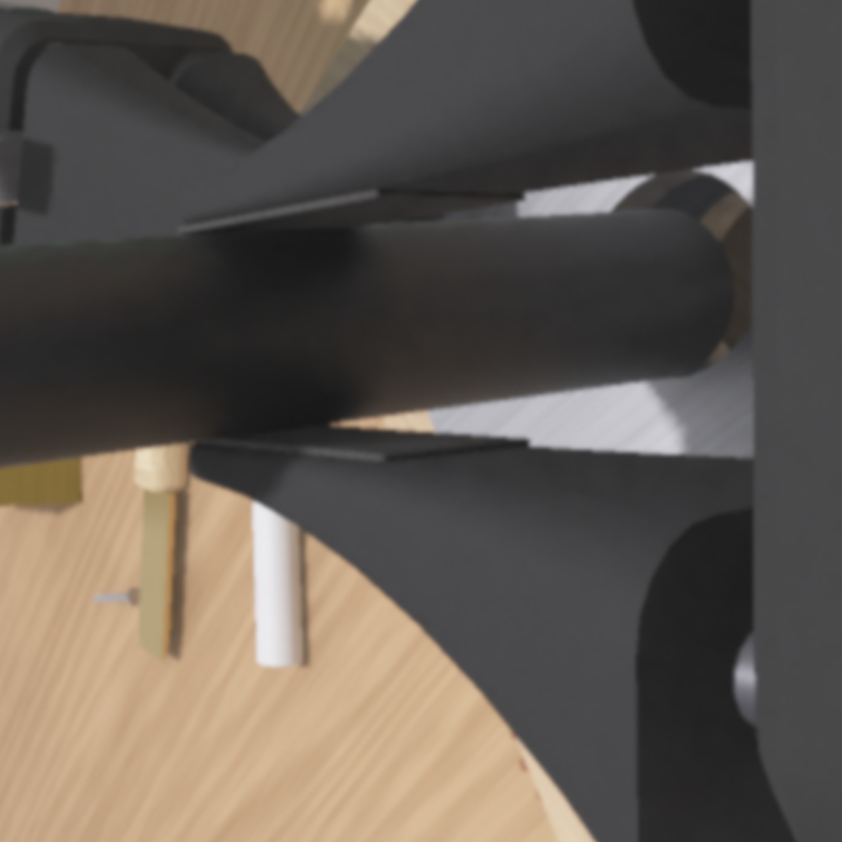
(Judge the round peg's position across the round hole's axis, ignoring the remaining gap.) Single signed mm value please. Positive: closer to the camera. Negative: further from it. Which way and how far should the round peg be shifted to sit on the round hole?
-1.3
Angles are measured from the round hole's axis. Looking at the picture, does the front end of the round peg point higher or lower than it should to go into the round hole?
higher
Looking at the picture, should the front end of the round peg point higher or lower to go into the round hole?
lower
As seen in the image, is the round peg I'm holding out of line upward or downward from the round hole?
downward
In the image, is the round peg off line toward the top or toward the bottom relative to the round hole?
Toward the bottom
